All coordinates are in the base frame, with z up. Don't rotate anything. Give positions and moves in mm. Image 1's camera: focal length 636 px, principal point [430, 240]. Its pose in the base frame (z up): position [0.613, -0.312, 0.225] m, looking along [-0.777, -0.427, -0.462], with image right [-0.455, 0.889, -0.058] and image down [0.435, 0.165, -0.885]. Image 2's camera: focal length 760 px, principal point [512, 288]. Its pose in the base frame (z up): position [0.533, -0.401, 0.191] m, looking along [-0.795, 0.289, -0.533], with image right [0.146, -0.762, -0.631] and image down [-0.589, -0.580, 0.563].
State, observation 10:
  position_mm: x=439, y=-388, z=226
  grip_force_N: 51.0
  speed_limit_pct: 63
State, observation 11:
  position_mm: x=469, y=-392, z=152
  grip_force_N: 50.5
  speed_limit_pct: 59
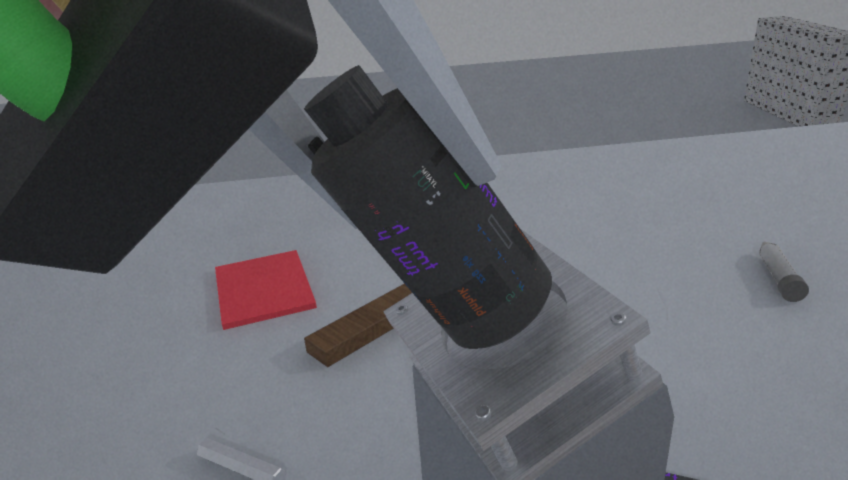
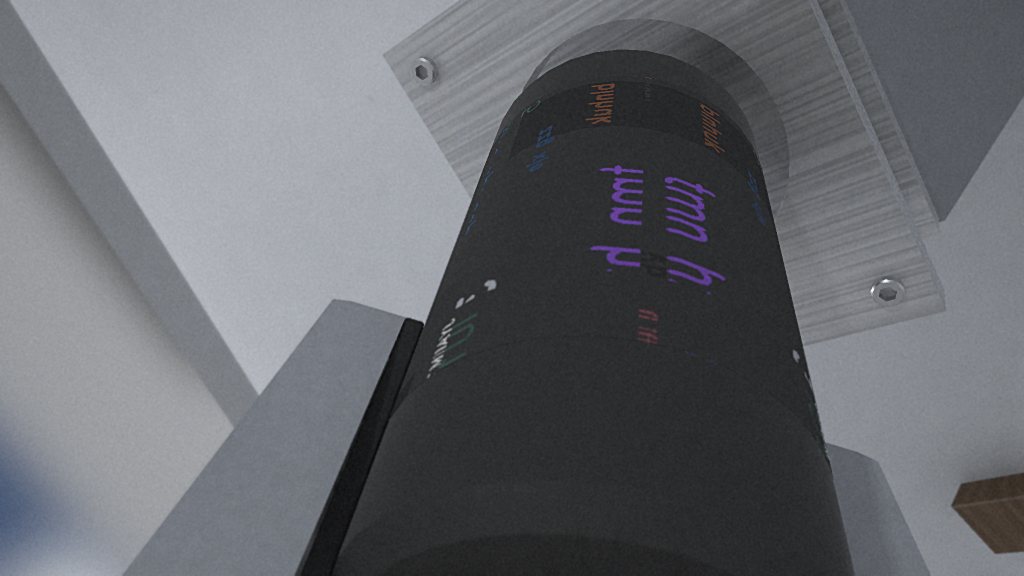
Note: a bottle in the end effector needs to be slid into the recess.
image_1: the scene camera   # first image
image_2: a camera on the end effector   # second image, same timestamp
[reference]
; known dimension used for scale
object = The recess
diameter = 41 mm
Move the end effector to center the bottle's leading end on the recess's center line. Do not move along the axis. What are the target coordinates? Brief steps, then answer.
Now at x=469, y=-392, z=152
Move by x=0, y=-2, z=0
x: 469 + 0 = 469
y: -392 - 2 = -394
z: 152 + 0 = 152
Answer: x=469, y=-394, z=152
